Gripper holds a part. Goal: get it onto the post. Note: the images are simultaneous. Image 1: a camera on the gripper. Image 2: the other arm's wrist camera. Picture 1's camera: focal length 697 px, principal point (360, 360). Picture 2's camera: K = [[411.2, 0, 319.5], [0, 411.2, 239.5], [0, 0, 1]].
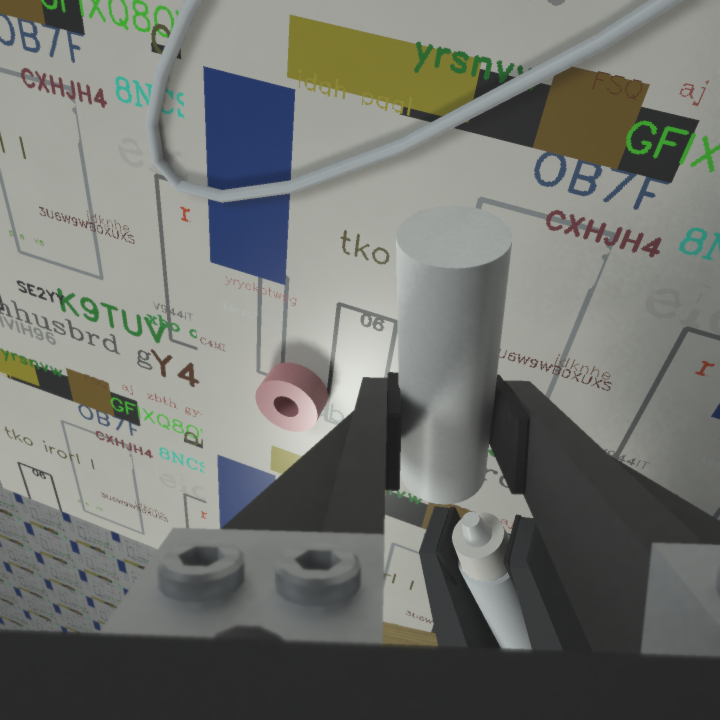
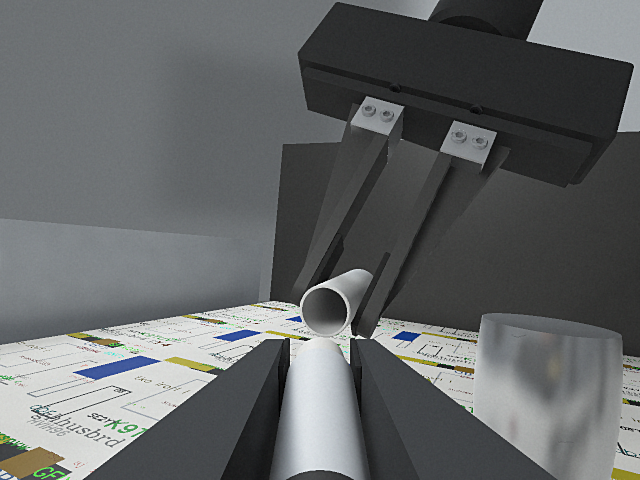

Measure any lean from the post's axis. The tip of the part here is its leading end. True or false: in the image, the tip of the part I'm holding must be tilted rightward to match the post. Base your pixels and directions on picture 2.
True
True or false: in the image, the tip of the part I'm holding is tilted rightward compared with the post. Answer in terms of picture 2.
False
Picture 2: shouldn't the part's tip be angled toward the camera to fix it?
no
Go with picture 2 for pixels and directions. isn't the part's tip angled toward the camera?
yes
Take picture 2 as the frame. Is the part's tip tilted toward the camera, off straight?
Yes.
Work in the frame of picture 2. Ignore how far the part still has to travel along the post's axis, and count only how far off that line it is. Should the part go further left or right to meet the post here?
left
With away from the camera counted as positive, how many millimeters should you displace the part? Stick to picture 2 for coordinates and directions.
3.2 mm
